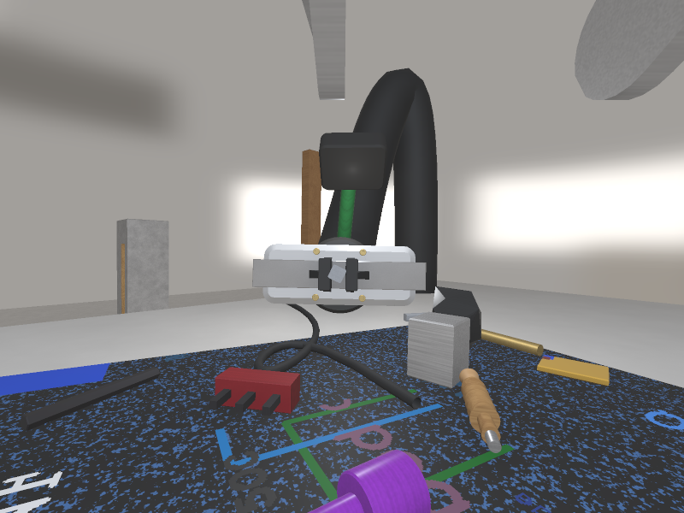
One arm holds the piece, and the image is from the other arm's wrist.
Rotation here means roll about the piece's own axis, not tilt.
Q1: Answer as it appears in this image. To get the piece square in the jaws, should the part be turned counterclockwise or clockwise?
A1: counterclockwise

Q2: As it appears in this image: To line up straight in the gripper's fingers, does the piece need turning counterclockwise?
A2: yes

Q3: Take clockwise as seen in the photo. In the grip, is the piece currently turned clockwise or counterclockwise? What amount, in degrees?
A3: clockwise, 24.4 deg

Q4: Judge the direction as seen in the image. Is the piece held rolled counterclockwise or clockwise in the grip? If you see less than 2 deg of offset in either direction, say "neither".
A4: clockwise
